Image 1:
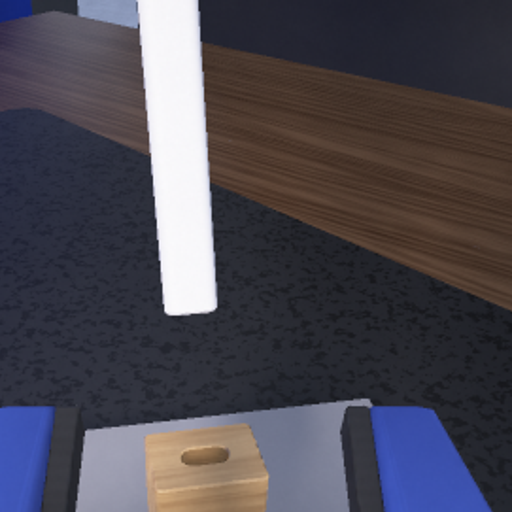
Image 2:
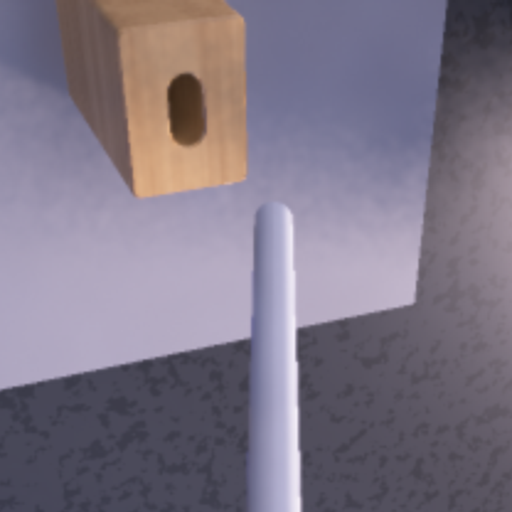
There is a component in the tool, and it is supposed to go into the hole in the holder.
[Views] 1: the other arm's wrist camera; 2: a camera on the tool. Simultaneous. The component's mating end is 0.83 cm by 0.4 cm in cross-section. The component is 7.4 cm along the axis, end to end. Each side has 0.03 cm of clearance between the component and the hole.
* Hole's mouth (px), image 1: (205, 455)
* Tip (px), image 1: (191, 312)
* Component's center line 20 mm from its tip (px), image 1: (181, 176)
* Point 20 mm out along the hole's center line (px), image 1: (206, 364)
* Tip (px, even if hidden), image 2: (273, 236)
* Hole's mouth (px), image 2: (186, 111)
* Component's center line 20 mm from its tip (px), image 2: (273, 338)
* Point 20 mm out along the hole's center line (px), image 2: (239, 175)
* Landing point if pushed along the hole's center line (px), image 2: (189, 132)
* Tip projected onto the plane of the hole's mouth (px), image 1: (191, 457)

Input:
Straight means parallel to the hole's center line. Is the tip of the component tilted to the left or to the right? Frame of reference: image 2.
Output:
The tip is tilted to the right.

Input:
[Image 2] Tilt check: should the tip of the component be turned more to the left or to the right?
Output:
left

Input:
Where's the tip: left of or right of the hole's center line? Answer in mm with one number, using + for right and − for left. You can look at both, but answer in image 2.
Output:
+0.2

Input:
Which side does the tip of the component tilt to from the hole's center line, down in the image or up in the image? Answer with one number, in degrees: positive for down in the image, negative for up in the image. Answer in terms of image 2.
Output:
-0.7

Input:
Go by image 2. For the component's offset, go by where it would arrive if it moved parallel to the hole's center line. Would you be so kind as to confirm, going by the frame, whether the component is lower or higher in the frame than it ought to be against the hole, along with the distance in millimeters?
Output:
Lower, 2.6 mm

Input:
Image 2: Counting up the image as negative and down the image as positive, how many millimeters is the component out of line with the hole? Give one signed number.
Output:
+2.6 mm

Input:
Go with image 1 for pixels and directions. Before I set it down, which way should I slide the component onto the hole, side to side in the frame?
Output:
Right

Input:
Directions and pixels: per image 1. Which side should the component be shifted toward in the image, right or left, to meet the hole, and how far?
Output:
Right, 2.5 mm
